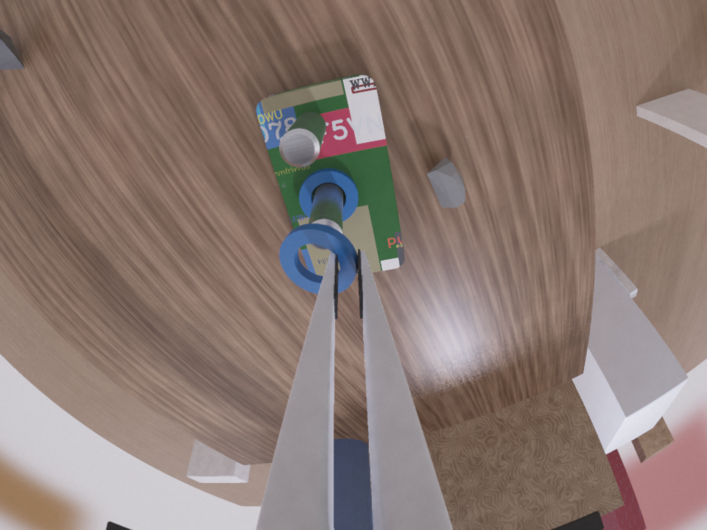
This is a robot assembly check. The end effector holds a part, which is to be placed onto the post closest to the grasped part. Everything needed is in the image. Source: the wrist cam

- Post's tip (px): [324, 237]
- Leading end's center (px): [320, 257]
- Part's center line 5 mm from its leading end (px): [316, 263]
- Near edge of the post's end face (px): [325, 224]
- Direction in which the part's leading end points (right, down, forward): [0.21, -0.59, 0.78]
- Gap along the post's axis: 13.5 mm
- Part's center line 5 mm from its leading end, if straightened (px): [319, 263]
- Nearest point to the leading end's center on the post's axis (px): [322, 252]
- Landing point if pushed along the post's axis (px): [321, 242]
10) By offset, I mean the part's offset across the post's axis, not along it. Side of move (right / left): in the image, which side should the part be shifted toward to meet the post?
Right
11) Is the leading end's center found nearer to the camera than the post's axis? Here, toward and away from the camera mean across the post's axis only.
No
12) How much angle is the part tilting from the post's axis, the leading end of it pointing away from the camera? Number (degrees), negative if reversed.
-3
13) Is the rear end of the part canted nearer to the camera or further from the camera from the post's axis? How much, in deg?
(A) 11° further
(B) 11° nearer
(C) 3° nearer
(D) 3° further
D
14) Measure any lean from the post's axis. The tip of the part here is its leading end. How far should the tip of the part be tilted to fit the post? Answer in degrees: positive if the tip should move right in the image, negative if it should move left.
-14°
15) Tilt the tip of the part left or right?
Left
